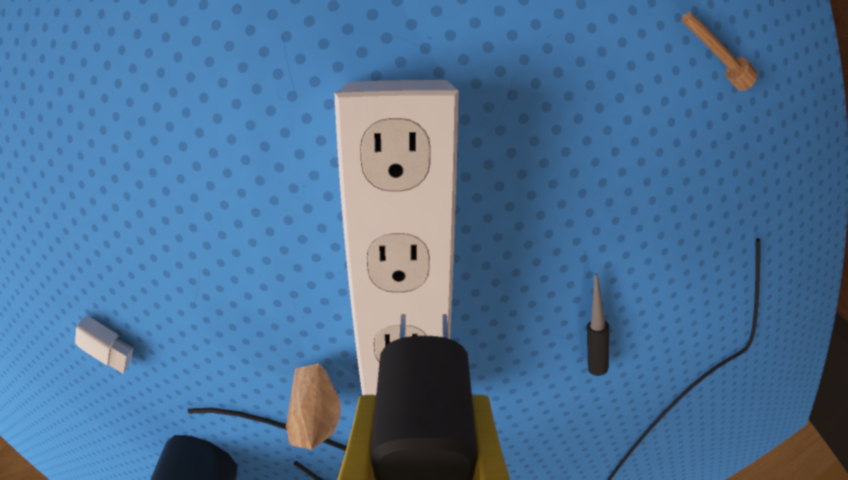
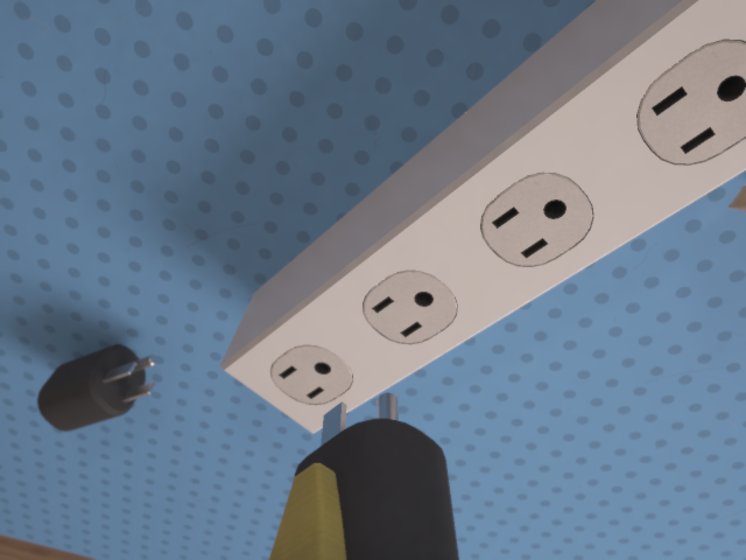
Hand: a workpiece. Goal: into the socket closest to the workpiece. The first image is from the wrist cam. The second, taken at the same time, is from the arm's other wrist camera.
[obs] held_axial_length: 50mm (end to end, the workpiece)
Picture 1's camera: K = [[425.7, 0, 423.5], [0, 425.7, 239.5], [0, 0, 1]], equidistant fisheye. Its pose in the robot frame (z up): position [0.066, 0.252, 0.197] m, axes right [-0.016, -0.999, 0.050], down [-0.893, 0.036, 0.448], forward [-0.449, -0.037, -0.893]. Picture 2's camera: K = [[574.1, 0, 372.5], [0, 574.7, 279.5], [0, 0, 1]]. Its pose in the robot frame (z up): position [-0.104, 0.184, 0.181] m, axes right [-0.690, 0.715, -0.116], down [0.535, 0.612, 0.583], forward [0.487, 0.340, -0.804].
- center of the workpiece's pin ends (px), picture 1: x=423, y=331
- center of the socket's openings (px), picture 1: x=398, y=263
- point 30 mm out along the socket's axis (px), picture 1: x=398, y=306
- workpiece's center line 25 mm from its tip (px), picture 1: x=423, y=394
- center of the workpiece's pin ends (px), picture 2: x=369, y=411
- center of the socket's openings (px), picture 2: x=409, y=309
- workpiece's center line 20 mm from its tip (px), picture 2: x=369, y=483
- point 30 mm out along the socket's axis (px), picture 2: x=401, y=380
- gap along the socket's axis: 45.8 mm
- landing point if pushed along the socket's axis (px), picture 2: x=388, y=294
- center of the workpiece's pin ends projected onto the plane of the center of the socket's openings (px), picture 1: x=418, y=261
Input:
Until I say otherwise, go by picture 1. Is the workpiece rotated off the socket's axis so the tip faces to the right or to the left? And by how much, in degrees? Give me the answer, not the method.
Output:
3° right
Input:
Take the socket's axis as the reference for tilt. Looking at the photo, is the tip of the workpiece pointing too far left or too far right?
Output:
It's pointing too far right.
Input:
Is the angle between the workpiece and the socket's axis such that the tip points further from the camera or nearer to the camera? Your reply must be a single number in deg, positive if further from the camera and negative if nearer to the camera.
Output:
-7
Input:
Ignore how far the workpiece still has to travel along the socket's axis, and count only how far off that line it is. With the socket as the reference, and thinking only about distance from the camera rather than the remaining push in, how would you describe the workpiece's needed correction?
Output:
Further from the camera
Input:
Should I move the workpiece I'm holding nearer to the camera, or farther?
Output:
I should move it farther.
